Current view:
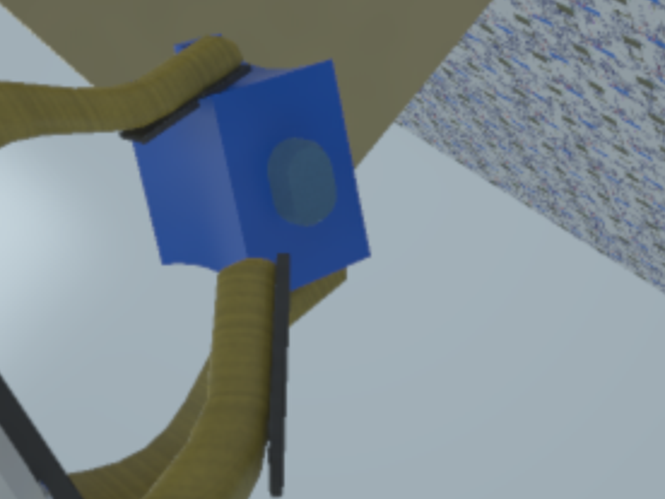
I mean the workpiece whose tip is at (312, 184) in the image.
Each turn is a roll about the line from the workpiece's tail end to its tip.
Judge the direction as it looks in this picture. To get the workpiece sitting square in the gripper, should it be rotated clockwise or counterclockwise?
counterclockwise

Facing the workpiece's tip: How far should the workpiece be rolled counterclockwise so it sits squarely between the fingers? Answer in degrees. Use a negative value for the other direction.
16
